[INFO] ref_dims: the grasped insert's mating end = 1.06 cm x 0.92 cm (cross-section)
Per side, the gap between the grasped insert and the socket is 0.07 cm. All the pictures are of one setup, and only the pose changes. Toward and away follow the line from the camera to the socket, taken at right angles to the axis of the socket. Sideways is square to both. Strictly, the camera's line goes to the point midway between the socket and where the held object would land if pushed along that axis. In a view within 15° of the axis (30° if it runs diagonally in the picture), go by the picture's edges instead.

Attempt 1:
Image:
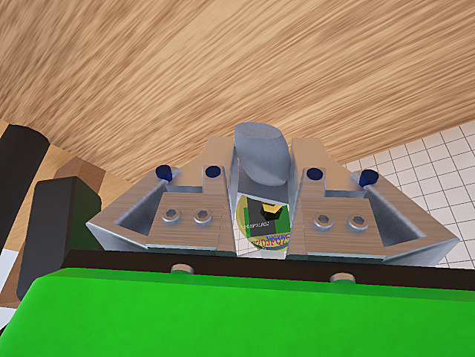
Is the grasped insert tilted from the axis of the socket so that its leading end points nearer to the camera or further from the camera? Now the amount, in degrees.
1° nearer
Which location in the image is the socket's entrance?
[271, 210]
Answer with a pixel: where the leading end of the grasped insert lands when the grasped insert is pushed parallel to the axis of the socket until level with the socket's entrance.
[273, 209]
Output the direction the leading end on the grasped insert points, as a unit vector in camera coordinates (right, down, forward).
[0.18, 0.42, 0.89]
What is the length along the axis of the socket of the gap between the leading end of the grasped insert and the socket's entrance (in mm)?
10.3

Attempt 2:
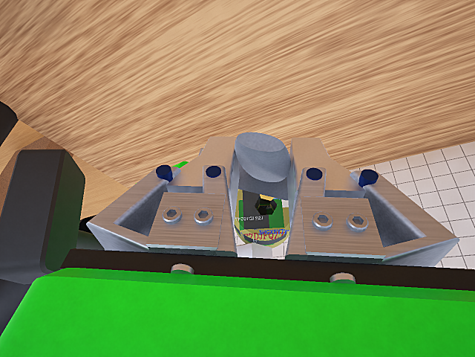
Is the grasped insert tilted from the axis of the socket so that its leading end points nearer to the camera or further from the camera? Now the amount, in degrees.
9° further
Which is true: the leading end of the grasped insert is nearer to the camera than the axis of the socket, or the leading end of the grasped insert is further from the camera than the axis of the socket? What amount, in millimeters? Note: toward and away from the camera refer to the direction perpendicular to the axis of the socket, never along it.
3.6 mm further
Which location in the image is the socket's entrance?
[265, 205]
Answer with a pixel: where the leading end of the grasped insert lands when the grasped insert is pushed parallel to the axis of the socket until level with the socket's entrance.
[267, 199]
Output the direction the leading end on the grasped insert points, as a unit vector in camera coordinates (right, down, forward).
[0.14, 0.27, 0.95]
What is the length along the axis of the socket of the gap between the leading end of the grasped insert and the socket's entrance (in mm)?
11.4

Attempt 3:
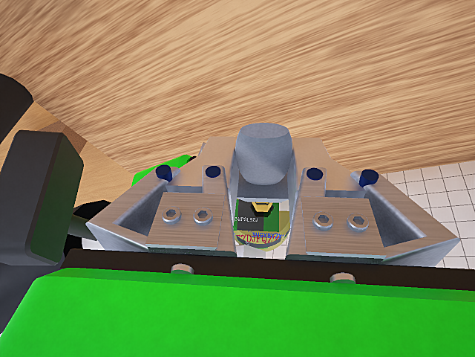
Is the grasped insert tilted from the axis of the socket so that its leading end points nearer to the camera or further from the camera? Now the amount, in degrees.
0°
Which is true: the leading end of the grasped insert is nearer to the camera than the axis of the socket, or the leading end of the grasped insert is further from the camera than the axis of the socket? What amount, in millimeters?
0.0 mm
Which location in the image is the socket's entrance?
[262, 206]
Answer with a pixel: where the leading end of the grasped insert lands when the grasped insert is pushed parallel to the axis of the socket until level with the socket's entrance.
[262, 206]
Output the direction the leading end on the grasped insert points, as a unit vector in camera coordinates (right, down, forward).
[0.07, 0.42, 0.90]
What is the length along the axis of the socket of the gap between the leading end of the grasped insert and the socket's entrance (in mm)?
5.4

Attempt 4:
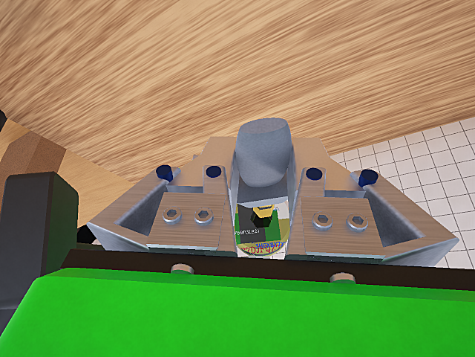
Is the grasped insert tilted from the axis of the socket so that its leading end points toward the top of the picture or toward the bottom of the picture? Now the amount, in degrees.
9° down
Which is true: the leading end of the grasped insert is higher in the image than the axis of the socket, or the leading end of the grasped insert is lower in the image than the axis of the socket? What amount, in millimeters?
1.4 mm higher
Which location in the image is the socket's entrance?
[261, 217]
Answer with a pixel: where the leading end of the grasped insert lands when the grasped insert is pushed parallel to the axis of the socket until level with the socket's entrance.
[263, 214]
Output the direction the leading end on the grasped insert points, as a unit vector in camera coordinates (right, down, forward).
[0.08, 0.49, 0.87]
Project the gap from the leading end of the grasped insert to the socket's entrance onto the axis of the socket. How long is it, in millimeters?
Hard to tell from nearly end-on: probably 5 to 21 mm. A look from the side would settle it.

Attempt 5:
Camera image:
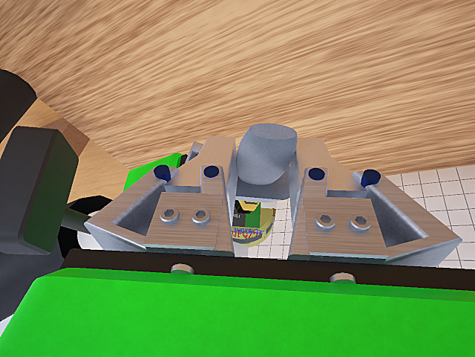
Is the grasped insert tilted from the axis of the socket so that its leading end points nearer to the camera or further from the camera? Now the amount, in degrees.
2° further
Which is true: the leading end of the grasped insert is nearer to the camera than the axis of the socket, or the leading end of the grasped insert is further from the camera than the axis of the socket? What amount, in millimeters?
3.5 mm nearer
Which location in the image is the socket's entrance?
[244, 203]
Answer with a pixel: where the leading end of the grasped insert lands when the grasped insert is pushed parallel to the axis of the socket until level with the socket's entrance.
[249, 209]
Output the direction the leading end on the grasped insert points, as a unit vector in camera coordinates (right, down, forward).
[-0.07, 0.41, 0.91]
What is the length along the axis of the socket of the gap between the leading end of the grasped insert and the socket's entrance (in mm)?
11.2

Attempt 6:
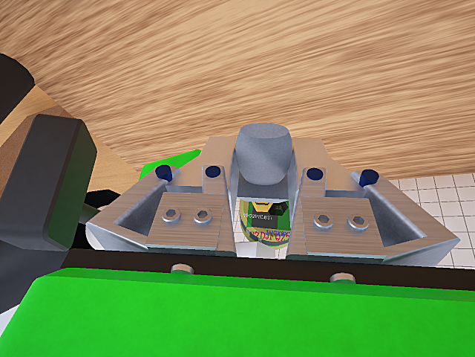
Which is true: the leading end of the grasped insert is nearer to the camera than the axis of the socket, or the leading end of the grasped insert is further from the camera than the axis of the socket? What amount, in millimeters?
3.7 mm nearer
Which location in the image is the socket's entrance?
[276, 205]
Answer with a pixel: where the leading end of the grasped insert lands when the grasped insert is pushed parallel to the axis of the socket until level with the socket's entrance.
[261, 208]
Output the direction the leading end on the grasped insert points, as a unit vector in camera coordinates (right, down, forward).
[0.07, 0.42, 0.90]
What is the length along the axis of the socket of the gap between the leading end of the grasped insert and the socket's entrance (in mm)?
7.9

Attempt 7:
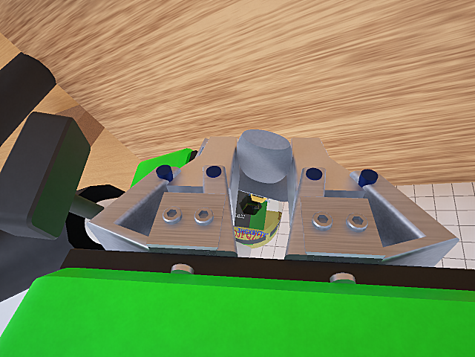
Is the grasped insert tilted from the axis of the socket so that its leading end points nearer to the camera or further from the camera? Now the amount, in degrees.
7° further
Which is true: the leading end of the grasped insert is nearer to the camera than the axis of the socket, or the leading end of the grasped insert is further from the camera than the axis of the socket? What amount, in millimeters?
2.3 mm further
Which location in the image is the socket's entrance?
[250, 204]
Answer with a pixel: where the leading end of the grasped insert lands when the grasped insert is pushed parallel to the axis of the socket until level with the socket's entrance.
[259, 200]
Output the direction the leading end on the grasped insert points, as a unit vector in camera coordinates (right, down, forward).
[0.05, 0.30, 0.95]
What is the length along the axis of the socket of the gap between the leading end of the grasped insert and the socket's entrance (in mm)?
10.3

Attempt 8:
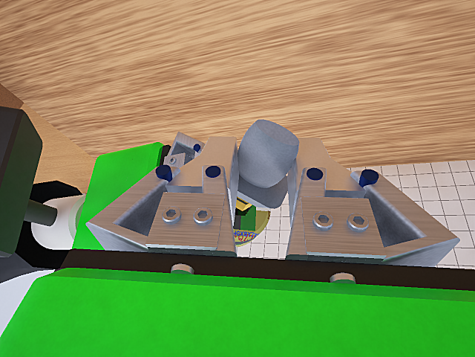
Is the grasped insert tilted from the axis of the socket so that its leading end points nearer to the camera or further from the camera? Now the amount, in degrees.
3° nearer
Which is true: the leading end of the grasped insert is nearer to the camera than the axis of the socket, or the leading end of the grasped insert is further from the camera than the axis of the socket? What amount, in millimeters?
0.1 mm nearer
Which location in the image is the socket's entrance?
[239, 205]
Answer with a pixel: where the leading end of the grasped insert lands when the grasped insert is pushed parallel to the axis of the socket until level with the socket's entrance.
[239, 205]
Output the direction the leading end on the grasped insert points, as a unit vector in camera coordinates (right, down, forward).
[-0.15, 0.40, 0.91]
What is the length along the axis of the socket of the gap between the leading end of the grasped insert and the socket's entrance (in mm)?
8.1
